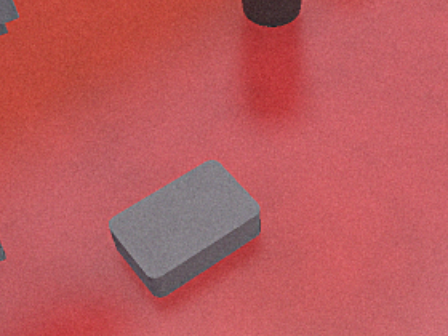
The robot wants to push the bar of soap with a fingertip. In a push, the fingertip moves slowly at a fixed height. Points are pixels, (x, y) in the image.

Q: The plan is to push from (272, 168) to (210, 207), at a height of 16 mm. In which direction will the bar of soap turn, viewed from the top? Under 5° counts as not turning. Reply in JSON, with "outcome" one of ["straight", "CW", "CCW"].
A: {"outcome": "straight"}
